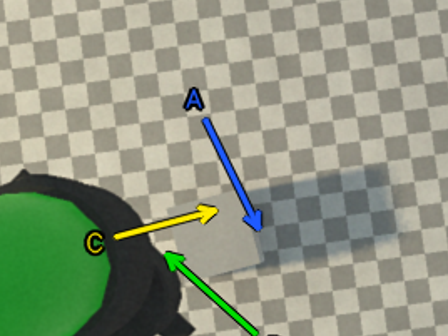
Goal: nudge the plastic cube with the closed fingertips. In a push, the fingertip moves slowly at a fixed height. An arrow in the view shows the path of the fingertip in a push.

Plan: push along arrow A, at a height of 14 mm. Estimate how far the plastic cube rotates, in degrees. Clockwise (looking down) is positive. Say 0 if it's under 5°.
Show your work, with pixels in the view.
The push goes from (205, 120) to (258, 227).
In the view, it goes mostly down.
The center of mass is at (217, 235).
The push's line passes right of the center of mass.
Pushing down, right of the center of mass, turns it clockwise.
Answer: 46
